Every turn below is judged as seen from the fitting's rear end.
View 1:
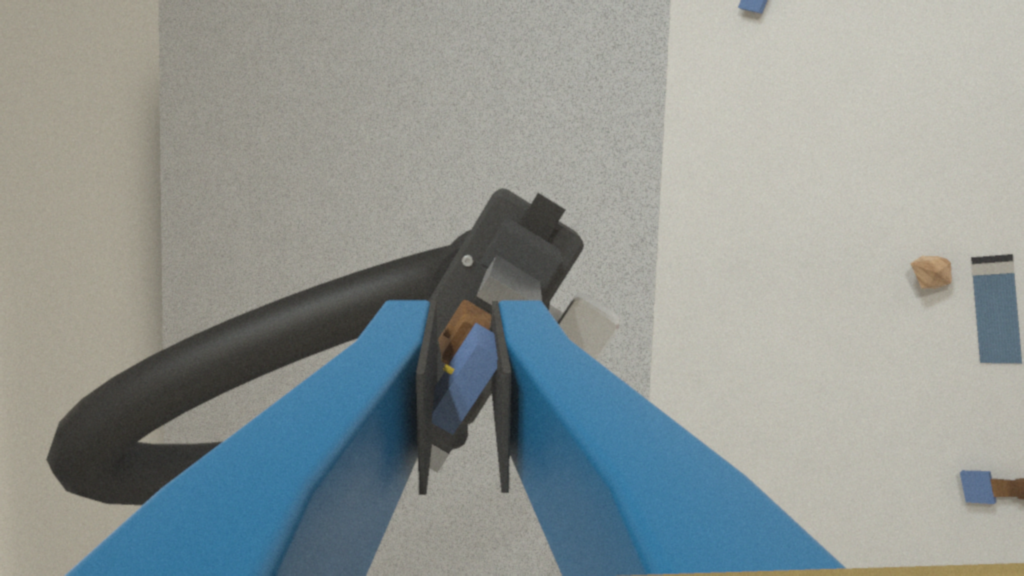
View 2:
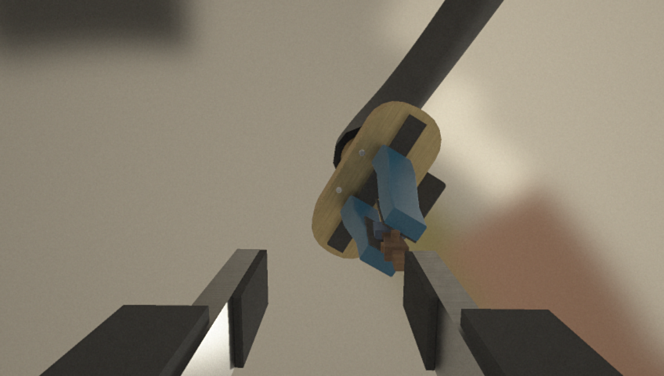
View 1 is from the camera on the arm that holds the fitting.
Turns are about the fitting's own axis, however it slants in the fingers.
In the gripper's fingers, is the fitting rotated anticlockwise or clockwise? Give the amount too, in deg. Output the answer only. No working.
clockwise, 32°
